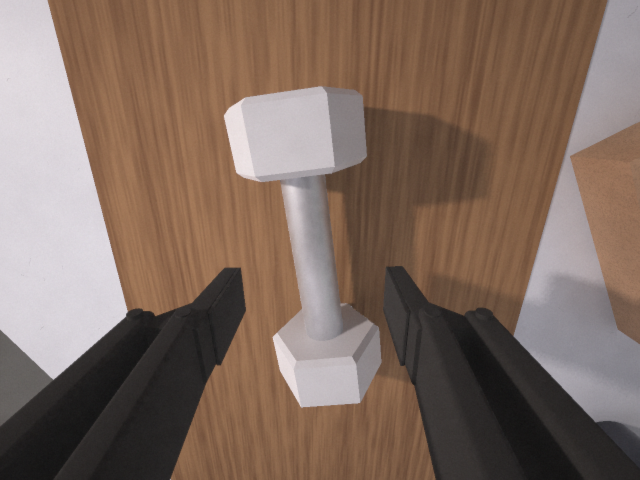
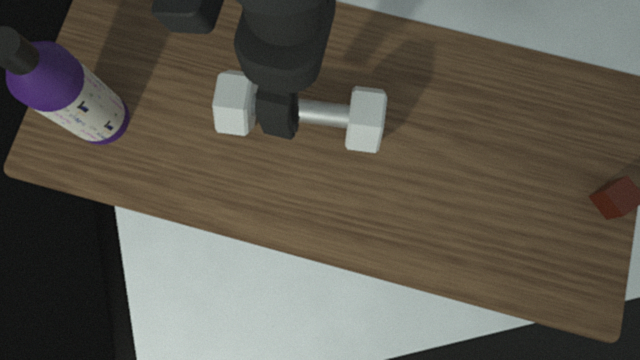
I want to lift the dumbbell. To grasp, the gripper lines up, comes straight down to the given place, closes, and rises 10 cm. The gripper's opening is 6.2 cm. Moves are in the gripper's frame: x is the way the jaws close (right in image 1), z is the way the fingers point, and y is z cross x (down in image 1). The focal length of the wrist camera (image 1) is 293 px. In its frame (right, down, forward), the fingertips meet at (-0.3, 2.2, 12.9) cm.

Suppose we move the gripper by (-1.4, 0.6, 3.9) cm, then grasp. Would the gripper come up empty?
Yes.

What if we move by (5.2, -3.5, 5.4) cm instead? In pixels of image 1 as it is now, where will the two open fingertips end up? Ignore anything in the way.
(353, 186) and (463, 185)

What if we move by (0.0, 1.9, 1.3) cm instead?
(254, 308) and (377, 308)

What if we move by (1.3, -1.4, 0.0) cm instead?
(269, 260) and (416, 259)

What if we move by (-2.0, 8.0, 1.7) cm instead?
(233, 393) and (337, 394)
